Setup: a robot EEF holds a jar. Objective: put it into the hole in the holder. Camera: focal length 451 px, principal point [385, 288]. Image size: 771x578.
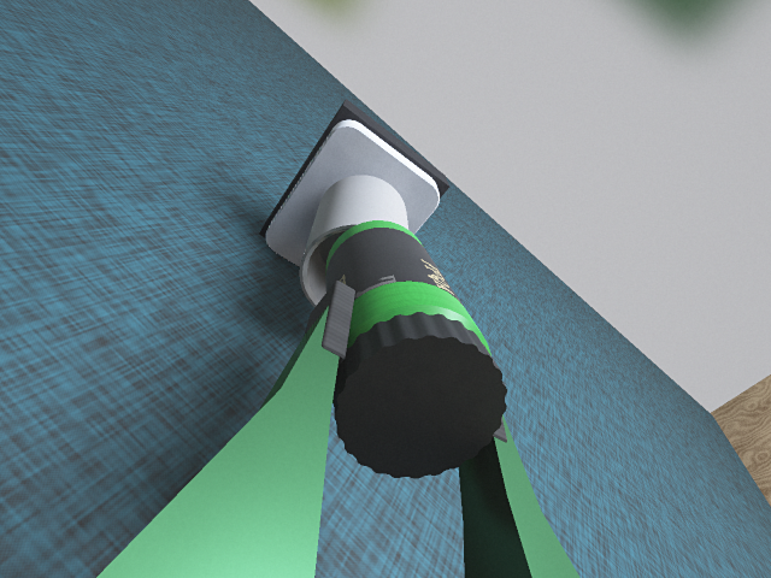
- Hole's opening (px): [357, 277]
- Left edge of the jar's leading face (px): [330, 267]
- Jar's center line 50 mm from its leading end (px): [392, 319]
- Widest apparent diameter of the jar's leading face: 92 px
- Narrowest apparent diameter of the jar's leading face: 85 px
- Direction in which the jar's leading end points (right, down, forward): [-0.13, -0.39, 0.91]
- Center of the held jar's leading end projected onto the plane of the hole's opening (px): [376, 255]
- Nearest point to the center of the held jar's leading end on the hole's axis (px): [355, 292]

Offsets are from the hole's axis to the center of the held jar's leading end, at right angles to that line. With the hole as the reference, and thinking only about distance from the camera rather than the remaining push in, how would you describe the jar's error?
Closer to the camera than the target

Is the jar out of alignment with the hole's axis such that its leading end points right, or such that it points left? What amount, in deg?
Left, 6 degrees

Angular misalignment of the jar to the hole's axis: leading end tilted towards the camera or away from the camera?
Away

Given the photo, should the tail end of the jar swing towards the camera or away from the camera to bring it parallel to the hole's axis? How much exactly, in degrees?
Away, 9 degrees
